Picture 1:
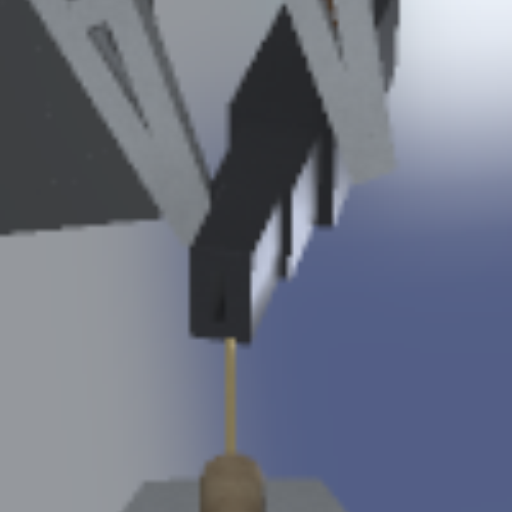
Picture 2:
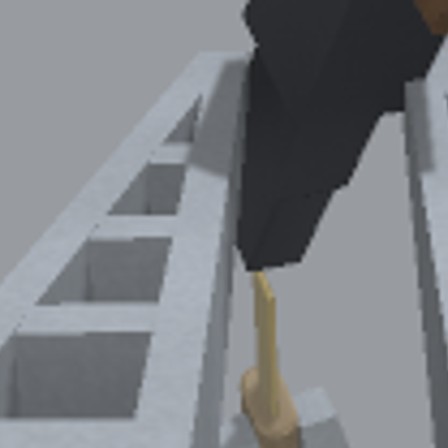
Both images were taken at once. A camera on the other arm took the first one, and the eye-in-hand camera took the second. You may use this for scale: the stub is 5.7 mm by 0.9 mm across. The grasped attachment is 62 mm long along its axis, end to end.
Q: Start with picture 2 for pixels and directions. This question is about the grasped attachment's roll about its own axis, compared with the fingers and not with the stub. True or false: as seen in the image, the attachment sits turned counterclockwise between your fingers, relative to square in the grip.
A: True

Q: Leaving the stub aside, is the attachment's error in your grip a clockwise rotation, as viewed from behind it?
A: No

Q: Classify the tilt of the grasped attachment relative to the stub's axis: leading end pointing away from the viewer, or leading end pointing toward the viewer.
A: Away

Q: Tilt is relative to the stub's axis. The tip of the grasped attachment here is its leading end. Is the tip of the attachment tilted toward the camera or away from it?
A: away

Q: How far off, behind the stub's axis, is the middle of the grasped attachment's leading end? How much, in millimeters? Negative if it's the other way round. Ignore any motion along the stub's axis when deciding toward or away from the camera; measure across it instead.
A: -1.3

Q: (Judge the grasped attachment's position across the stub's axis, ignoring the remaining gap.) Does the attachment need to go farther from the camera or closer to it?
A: Farther from the camera, by 1.3 mm.
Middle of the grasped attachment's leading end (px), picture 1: (219, 297)
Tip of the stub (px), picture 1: (229, 362)
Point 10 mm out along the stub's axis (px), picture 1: (229, 311)
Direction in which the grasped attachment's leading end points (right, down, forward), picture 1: [-0.25, 0.54, -0.80]
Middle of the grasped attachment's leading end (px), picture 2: (255, 224)
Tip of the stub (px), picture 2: (263, 279)
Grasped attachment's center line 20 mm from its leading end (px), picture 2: (309, 99)
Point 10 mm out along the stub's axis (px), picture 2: (260, 220)
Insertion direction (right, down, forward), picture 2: [0.00, 0.77, 0.64]
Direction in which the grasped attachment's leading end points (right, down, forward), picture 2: [-0.29, 0.73, 0.61]
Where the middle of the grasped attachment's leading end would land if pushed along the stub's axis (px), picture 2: (258, 288)
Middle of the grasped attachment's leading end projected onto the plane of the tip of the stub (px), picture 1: (220, 353)
